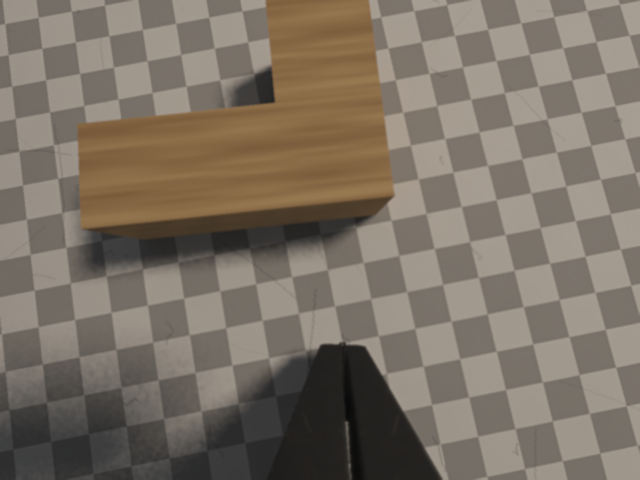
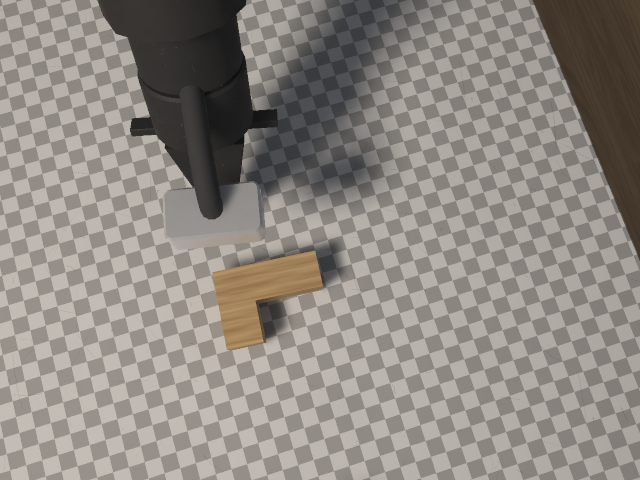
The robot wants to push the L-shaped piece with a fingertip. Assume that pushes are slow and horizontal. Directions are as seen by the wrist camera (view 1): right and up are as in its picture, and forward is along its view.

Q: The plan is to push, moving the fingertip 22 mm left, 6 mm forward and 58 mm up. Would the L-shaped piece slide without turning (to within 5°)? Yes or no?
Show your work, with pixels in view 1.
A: The push goes from (341, 353) to (269, 156).
In view 1, it goes mostly up.
The center of mass is at (268, 146).
The push's line passes through the center of mass.
Pushing up, through the center of mass, slides it with almost no turn.
Answer: Yes
